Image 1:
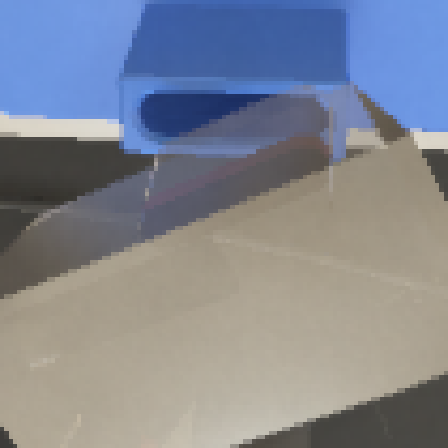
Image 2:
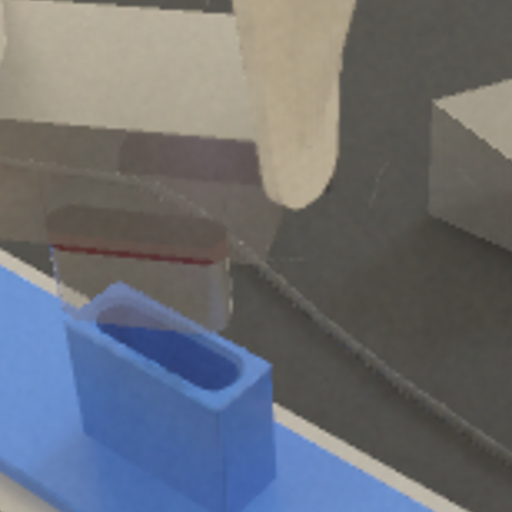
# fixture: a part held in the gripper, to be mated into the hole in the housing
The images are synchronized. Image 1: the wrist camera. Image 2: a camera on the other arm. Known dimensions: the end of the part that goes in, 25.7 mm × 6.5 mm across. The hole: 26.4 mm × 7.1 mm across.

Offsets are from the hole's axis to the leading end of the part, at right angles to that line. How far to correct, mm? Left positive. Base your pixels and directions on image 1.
1.5 mm
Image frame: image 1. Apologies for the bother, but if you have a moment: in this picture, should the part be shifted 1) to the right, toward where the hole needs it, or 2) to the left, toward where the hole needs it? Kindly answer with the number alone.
2
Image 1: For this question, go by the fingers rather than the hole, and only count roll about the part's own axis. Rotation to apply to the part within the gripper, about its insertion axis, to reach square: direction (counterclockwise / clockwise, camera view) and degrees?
clockwise, 27.8°
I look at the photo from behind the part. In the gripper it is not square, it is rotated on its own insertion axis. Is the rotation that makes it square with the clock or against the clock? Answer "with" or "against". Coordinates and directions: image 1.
with
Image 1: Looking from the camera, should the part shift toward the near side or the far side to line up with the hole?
Far side
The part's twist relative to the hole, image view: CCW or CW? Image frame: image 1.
CCW
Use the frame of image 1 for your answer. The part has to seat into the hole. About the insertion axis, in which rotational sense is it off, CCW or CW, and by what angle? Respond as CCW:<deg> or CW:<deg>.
CCW:28.0
